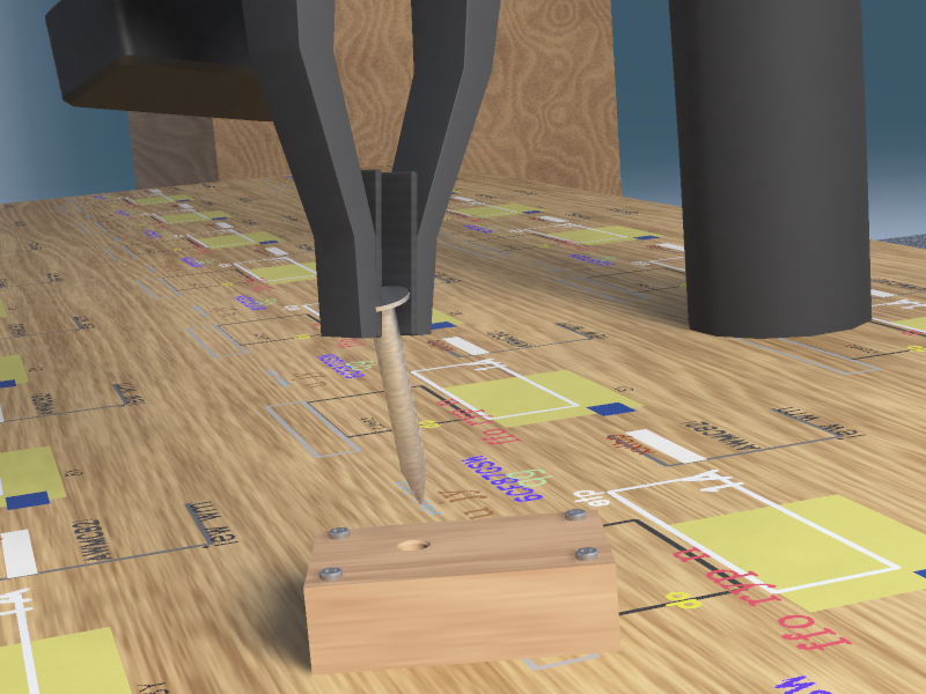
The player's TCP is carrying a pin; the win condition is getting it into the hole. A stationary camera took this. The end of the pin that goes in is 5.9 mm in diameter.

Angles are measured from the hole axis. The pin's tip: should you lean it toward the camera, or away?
toward
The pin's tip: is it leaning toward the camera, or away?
away
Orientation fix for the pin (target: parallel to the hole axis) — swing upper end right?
yes
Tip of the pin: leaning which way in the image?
Right
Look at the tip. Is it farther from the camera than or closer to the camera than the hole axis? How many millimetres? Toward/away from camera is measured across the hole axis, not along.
farther, 0.8 mm
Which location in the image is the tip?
(421, 503)
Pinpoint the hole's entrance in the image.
(413, 545)
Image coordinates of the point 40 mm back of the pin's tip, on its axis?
(387, 338)
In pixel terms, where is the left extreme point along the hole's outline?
(399, 546)
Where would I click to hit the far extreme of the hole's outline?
(413, 541)
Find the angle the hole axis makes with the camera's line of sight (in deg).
72°
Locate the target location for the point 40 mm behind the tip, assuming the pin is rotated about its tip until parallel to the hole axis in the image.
(406, 327)
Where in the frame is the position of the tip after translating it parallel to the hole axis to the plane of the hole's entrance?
(424, 543)
